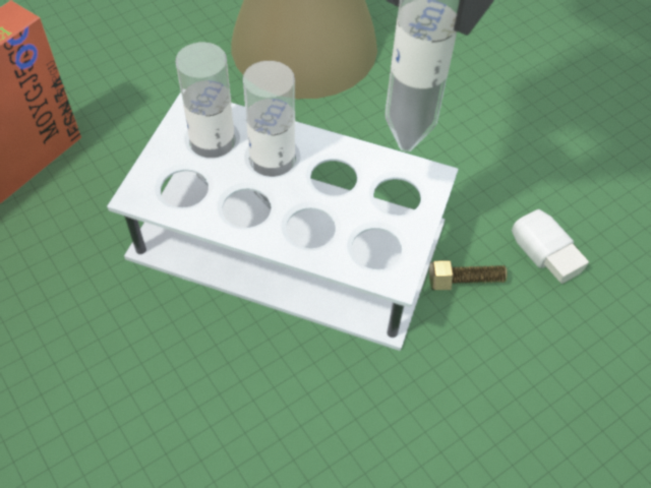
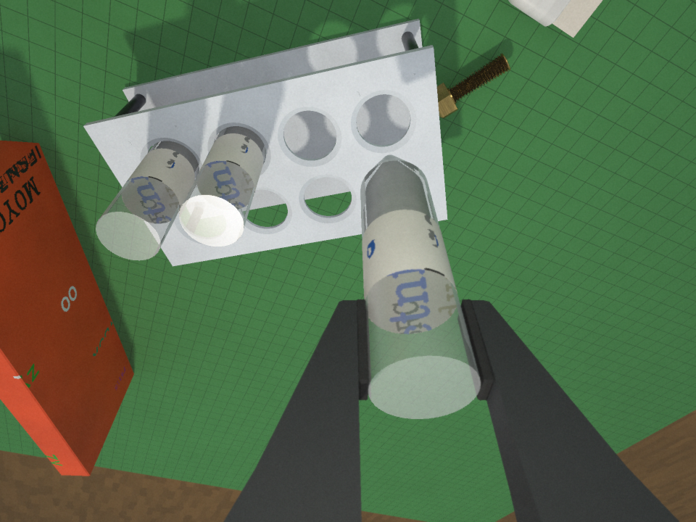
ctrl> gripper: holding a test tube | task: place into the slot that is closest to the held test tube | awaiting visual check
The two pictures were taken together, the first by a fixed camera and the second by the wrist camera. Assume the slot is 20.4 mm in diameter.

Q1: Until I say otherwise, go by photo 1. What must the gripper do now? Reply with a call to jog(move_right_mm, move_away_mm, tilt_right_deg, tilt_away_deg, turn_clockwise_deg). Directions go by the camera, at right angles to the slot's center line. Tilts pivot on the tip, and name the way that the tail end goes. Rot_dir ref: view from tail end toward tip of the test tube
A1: jog(-0.2, 0.0, 0, 0, 0)
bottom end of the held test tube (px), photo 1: (406, 147)
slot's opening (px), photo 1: (397, 193)
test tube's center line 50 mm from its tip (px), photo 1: (422, 49)
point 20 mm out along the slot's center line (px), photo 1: (402, 163)
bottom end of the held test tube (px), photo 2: (389, 161)
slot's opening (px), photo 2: (383, 123)
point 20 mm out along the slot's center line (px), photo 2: (387, 147)
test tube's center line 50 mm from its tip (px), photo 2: (405, 264)
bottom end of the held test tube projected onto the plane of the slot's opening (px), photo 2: (383, 122)
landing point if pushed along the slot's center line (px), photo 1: (398, 193)
